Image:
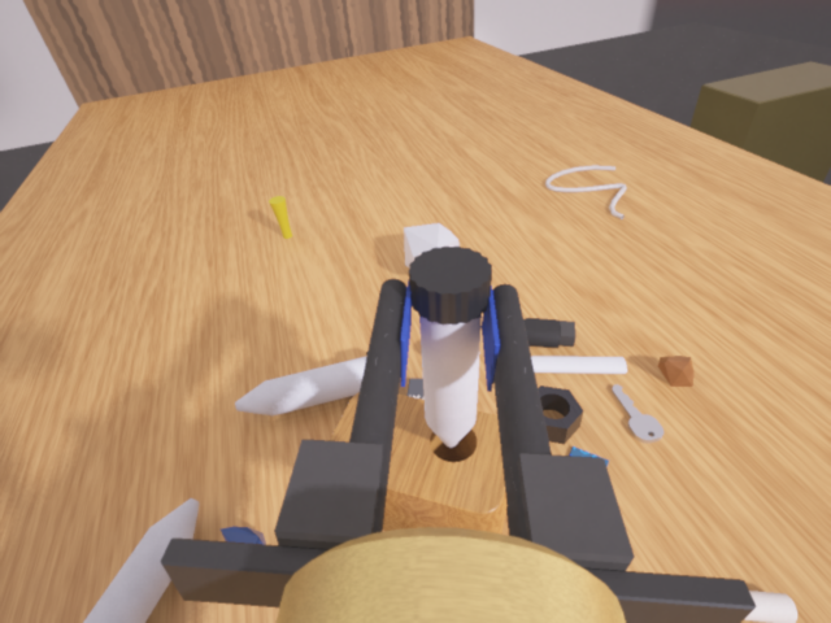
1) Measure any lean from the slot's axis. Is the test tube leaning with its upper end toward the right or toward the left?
Its upper end is leaning toward the right.

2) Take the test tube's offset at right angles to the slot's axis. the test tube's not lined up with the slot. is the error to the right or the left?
to the left

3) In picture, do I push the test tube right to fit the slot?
Yes

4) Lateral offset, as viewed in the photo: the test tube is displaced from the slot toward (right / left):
Left

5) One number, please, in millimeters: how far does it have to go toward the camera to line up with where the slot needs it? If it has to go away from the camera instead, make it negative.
-3 mm

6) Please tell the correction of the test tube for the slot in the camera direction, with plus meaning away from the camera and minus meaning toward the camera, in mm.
+3 mm
